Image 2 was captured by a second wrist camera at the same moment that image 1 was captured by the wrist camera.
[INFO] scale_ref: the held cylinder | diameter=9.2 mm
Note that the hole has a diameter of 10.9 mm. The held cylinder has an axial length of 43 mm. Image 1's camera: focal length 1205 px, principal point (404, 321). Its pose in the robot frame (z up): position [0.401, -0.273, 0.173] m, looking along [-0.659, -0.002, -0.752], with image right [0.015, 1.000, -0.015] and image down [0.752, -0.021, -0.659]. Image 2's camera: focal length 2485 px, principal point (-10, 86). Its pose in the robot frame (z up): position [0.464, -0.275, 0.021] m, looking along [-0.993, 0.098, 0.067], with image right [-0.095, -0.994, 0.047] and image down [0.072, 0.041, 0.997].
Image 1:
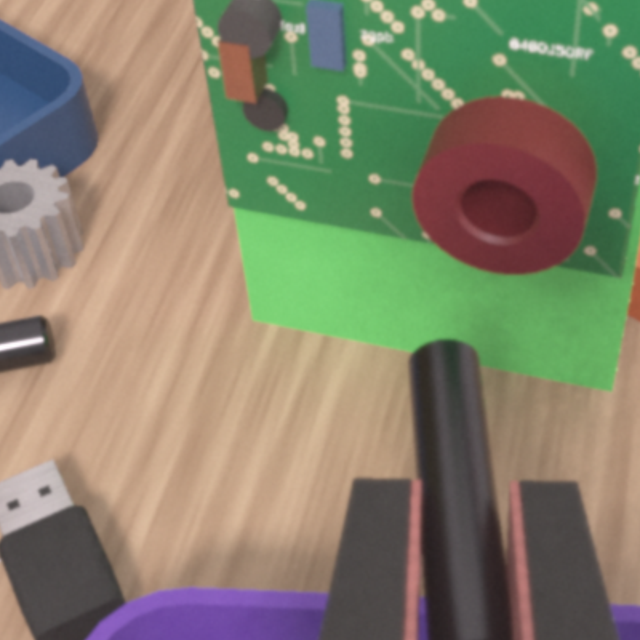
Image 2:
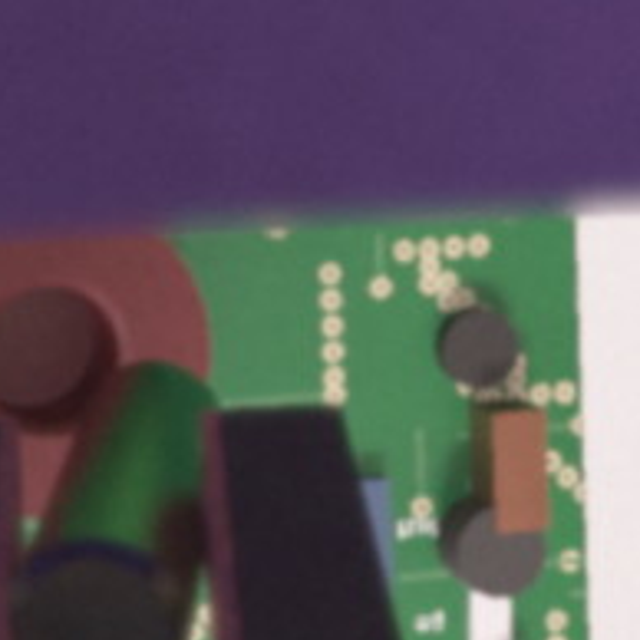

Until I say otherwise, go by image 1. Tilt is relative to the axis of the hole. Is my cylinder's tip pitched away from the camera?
Yes.
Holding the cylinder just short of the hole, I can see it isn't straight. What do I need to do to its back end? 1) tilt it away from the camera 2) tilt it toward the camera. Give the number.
1
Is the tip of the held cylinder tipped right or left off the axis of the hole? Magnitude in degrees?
18° left
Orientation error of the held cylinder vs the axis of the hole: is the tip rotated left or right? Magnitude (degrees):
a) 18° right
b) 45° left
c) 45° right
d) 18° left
d
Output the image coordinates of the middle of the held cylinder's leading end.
(443, 358)
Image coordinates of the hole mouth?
(497, 212)
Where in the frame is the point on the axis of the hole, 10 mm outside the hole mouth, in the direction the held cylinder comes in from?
(481, 261)
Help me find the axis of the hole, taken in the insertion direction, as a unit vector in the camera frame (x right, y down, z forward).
[0.26, -0.73, 0.63]
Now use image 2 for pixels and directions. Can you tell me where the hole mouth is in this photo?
(52, 357)
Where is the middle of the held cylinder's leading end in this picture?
(154, 426)
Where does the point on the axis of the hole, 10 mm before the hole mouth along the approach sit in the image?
(81, 380)
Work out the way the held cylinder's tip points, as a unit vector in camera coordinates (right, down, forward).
[0.13, -0.10, 0.99]
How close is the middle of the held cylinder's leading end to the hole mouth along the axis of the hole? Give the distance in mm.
28 mm
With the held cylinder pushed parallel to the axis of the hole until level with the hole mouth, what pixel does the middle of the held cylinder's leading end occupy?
(63, 356)
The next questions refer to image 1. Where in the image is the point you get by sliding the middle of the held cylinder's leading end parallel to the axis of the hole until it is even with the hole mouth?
(491, 211)
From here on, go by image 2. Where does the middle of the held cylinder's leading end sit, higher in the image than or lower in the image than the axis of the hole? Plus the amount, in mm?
0 mm
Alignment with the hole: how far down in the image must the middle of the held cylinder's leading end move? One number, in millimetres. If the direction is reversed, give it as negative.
0
